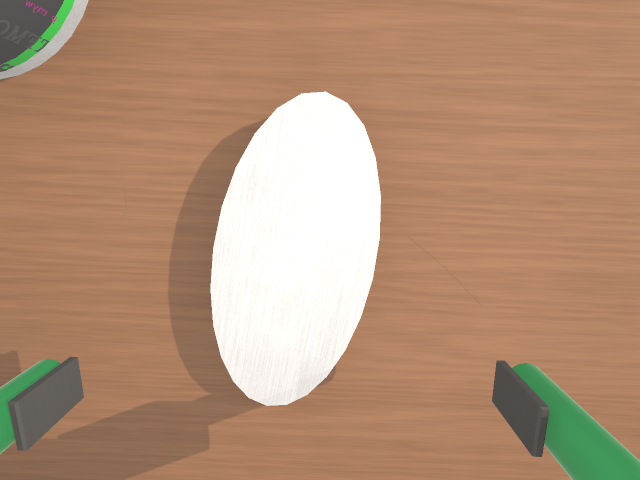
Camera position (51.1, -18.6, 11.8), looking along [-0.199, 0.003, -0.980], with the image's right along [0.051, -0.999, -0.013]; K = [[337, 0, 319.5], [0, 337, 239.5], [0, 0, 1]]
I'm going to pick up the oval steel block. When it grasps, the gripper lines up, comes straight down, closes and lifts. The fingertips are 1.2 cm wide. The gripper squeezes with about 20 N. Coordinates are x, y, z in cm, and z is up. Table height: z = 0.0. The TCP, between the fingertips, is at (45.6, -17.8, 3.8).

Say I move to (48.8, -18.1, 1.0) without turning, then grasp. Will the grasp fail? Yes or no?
No
